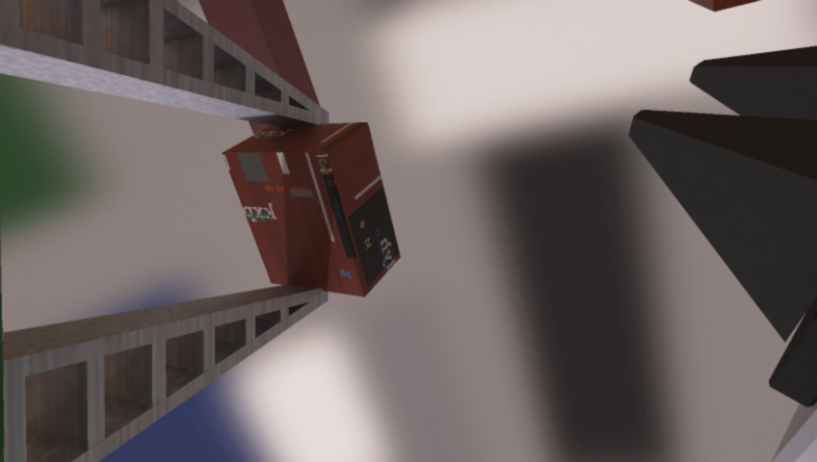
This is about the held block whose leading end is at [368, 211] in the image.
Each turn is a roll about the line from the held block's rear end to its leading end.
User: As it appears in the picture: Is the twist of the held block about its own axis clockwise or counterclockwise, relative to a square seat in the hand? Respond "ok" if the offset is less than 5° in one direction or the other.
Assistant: counterclockwise
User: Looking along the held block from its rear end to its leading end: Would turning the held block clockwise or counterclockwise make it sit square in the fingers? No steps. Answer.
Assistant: counterclockwise
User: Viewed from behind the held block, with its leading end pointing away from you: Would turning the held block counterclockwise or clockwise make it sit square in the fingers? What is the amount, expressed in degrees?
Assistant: counterclockwise, 28°
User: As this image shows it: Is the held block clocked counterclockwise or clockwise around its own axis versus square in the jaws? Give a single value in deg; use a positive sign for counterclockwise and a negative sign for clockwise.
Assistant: 28
